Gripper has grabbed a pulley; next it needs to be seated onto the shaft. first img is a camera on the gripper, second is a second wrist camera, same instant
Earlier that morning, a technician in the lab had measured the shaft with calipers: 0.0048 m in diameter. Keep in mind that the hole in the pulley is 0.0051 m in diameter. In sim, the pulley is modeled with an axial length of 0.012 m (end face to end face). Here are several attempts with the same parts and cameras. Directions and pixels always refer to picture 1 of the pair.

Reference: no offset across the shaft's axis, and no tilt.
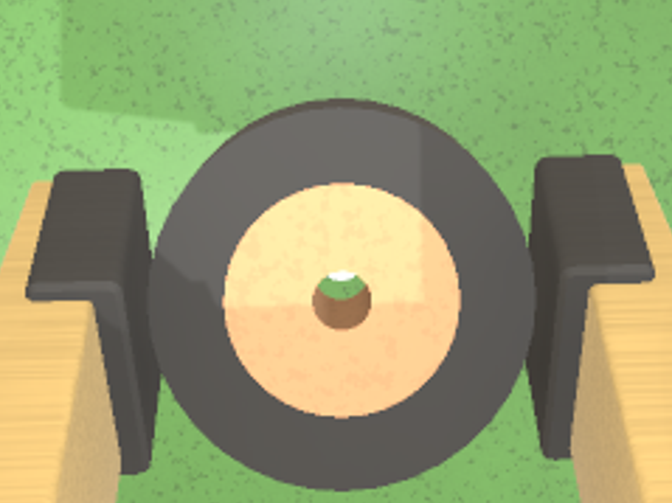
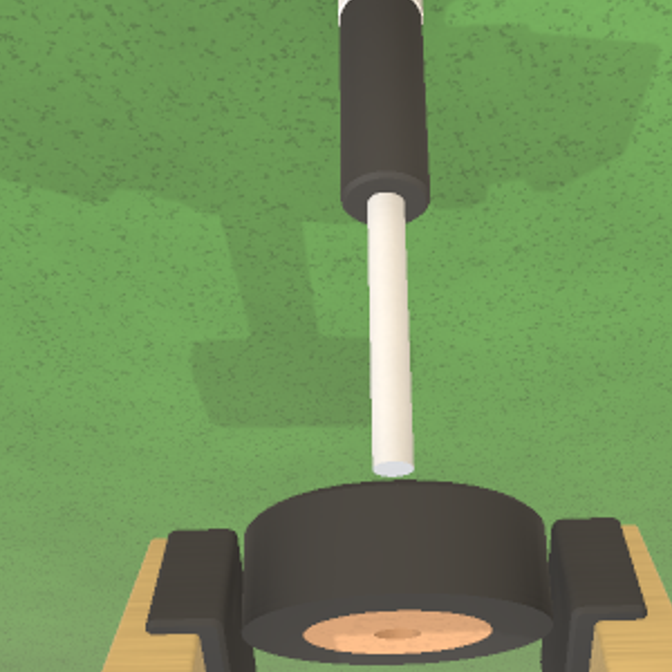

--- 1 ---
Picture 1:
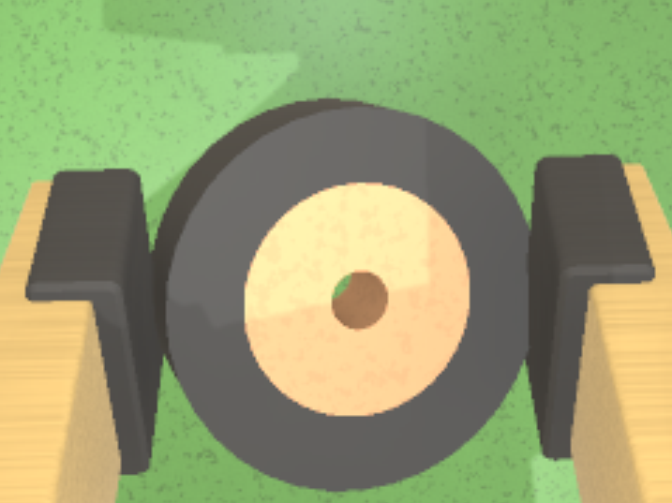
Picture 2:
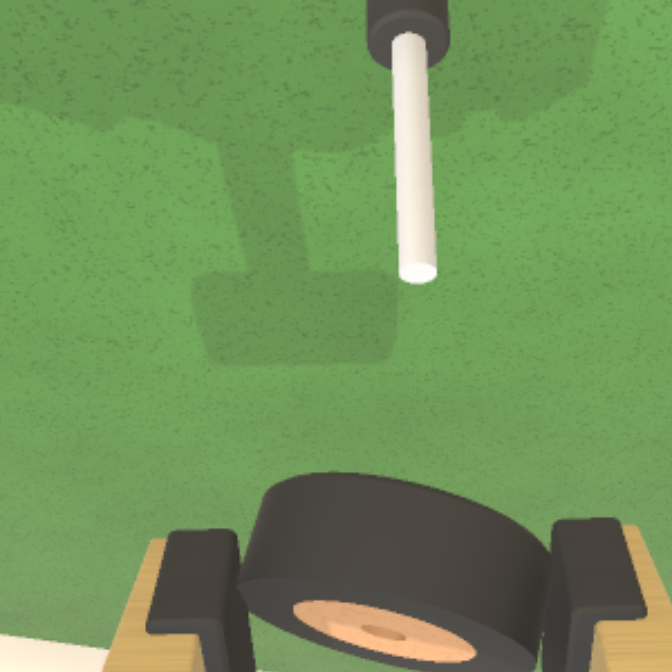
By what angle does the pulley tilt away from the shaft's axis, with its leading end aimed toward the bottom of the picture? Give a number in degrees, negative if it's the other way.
0

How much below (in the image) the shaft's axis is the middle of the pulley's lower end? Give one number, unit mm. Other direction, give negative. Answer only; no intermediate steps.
-0.3

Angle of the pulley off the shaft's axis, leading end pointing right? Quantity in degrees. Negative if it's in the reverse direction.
-15
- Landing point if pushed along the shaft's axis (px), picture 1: (327, 215)
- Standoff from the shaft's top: 34.0 mm

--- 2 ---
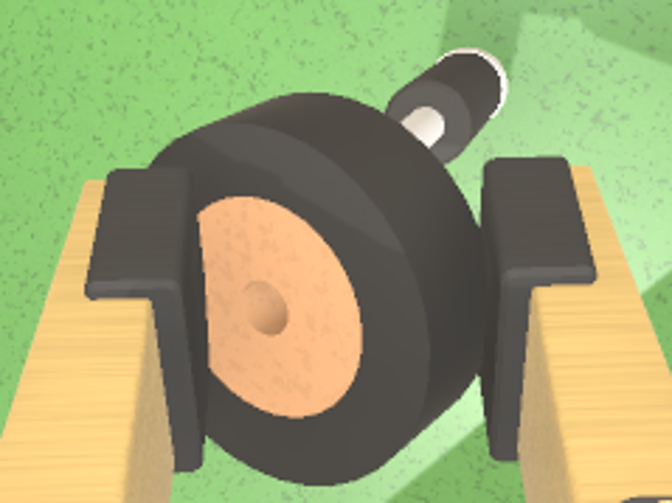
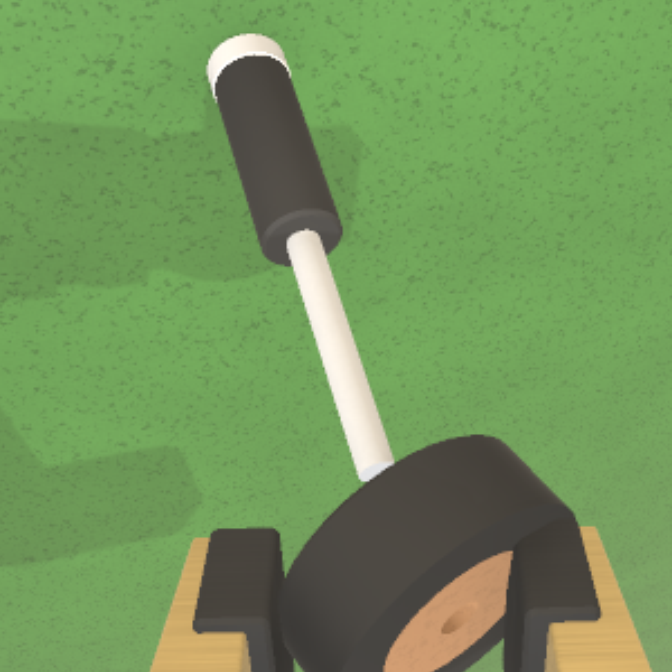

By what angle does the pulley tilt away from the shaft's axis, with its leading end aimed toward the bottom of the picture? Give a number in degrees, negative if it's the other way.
-7

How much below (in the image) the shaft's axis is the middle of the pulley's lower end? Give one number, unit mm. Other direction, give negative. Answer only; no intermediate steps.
4.4

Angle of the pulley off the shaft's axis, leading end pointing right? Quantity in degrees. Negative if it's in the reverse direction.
20
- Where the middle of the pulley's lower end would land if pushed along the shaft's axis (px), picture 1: (368, 231)
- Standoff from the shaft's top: 11.3 mm

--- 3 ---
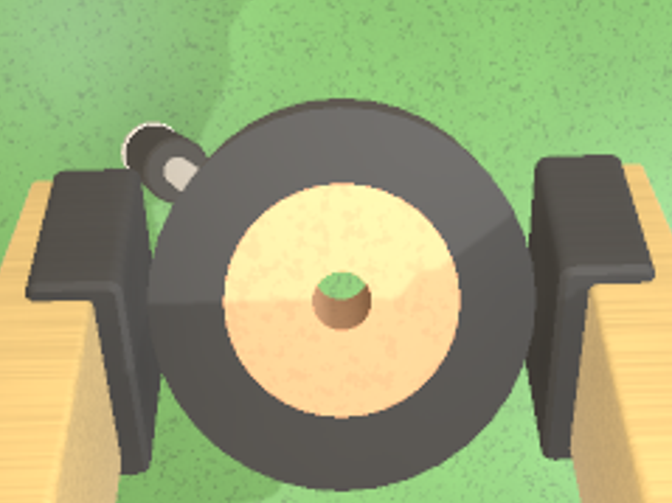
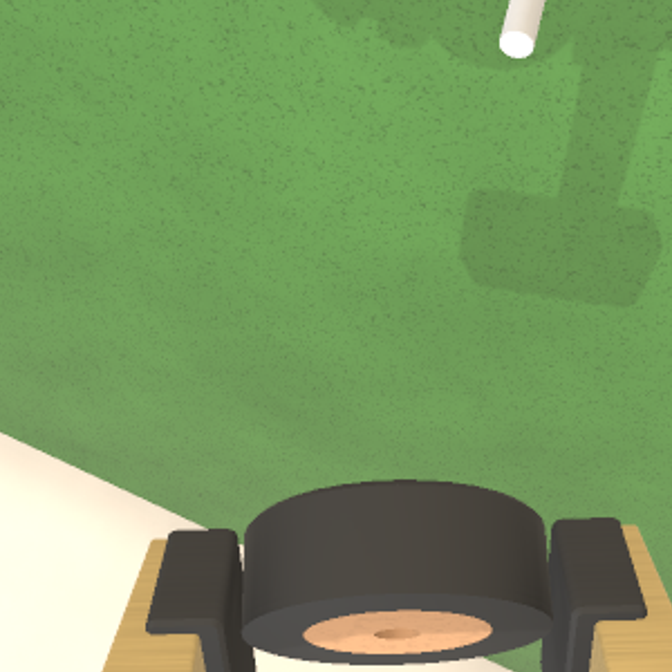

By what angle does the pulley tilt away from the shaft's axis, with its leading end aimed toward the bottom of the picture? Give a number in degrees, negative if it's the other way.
-1

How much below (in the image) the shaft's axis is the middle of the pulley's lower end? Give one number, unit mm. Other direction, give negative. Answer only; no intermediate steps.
-1.9

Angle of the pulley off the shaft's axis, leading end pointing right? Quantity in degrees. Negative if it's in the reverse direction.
15
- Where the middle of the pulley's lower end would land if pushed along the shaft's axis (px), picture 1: (213, 185)
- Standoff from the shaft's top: 70.7 mm

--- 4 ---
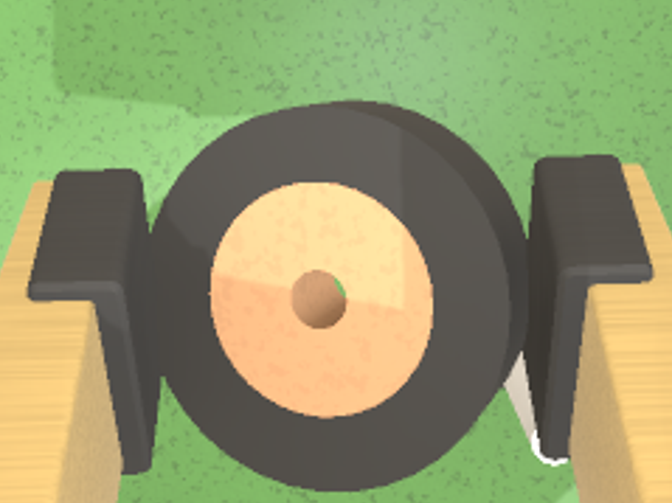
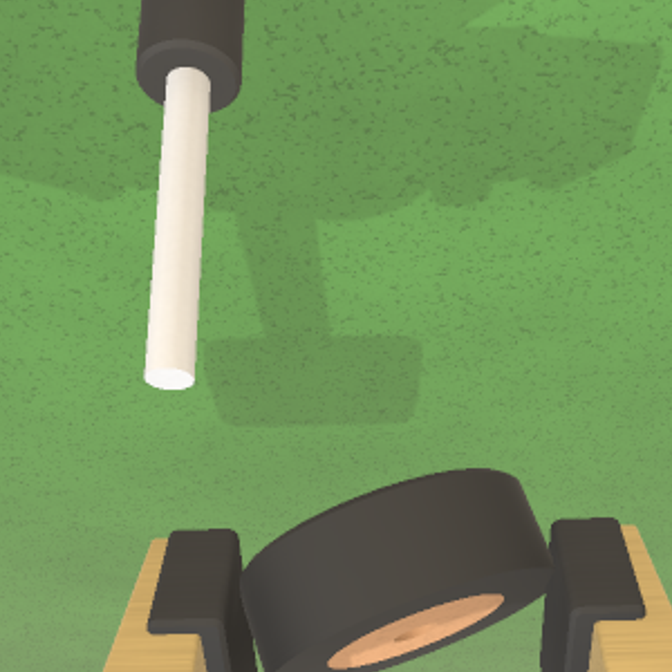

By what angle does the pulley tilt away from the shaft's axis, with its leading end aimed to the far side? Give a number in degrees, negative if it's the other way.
8

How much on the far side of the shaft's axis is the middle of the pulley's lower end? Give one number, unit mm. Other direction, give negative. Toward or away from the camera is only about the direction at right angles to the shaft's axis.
-25.3

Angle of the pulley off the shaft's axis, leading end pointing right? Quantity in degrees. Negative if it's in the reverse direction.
17
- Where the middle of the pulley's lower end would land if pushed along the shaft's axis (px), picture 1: (357, 255)
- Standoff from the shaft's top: 10.0 mm
